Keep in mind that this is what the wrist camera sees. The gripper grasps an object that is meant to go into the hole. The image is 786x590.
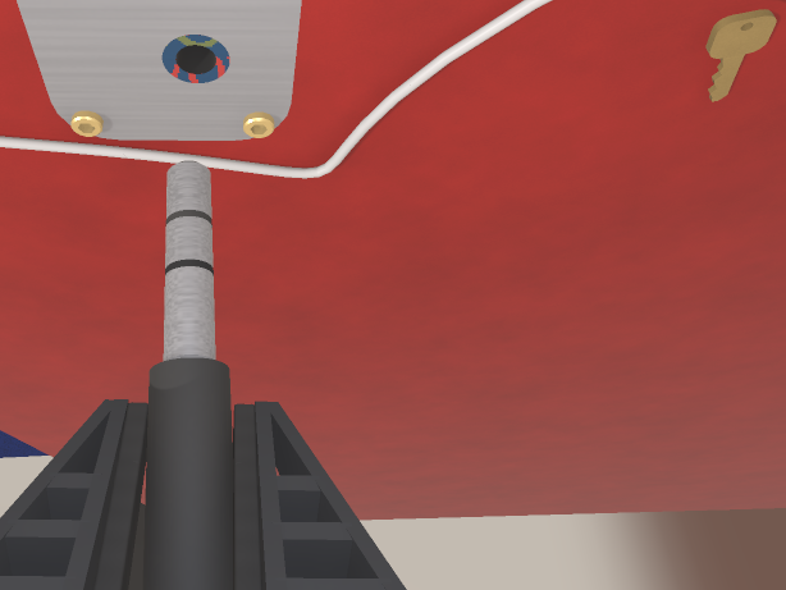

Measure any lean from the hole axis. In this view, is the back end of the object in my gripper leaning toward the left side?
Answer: No
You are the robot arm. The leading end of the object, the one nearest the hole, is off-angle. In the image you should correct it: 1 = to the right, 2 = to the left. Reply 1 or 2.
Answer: 1
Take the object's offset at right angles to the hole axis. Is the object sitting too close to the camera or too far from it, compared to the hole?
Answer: Too far
